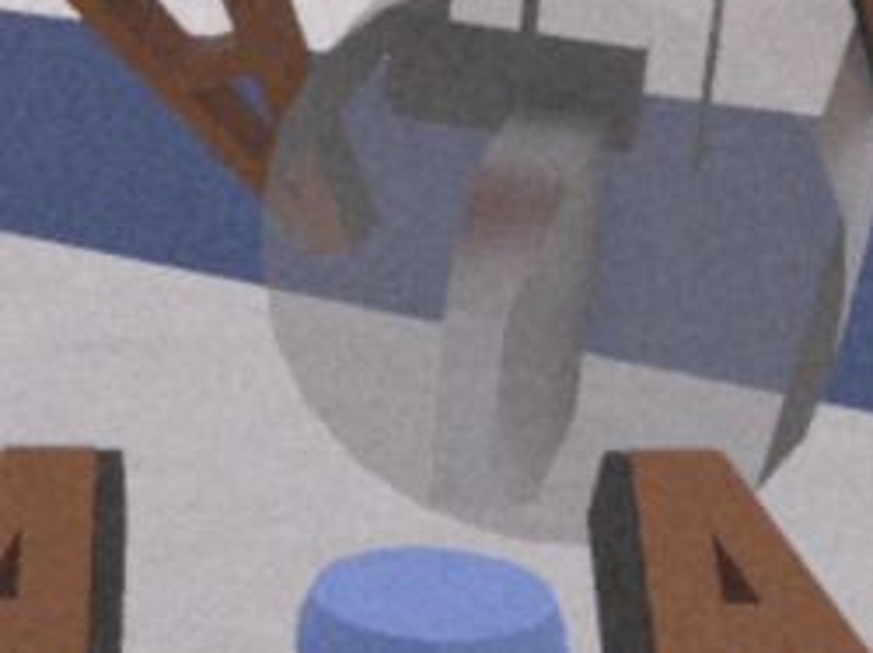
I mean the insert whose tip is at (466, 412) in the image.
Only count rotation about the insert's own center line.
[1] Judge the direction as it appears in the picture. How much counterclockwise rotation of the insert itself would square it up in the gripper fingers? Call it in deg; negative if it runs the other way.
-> 24
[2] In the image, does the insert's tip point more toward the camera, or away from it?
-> Toward
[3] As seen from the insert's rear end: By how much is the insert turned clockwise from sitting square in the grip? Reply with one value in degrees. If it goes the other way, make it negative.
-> -24
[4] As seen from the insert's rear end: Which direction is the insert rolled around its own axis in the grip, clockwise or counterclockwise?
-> Counterclockwise
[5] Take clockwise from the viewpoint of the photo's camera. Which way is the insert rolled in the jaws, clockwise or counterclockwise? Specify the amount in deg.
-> 24 degrees clockwise
